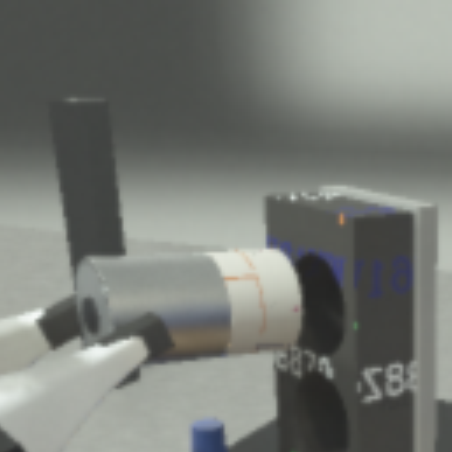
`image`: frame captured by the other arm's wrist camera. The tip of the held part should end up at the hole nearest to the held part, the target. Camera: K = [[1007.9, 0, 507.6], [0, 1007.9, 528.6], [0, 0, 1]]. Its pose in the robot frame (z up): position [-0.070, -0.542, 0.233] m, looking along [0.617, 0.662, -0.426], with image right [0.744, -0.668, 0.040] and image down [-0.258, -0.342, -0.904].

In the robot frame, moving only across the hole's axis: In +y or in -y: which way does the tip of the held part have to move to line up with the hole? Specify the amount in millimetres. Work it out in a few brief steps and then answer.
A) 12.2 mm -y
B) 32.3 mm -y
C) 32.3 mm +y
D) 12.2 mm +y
Move down in the image ≈ 3.5 mm, along [0.00, -0.26, -0.97]
Move away from the camera ≈ -11.6 mm, along [0.00, 0.97, -0.26]
y: 3.5 × -0.26 + -11.6 × 0.97 = -12.2 mm
Final answer: A
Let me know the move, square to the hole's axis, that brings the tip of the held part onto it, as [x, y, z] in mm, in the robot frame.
[0.0, -12.1, -0.4]
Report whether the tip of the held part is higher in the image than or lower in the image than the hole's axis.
higher
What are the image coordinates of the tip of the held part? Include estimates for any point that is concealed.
(279, 300)
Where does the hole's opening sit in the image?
(317, 305)
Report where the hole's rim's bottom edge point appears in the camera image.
(326, 357)
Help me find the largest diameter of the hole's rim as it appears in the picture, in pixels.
105 px
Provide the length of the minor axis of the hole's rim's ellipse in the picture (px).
53 px
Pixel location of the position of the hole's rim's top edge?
(307, 253)
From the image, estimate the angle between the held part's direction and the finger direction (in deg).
23°
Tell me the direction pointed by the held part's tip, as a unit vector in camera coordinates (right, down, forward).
[0.78, -0.21, 0.59]
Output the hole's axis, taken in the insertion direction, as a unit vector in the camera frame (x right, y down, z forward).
[0.74, -0.26, 0.62]
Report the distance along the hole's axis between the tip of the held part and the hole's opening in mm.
7.1 mm
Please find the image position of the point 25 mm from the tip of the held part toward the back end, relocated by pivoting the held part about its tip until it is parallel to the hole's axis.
(210, 309)
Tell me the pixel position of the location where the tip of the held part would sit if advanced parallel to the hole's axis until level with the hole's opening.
(297, 297)
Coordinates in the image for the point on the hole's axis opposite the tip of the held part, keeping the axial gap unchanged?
(298, 308)
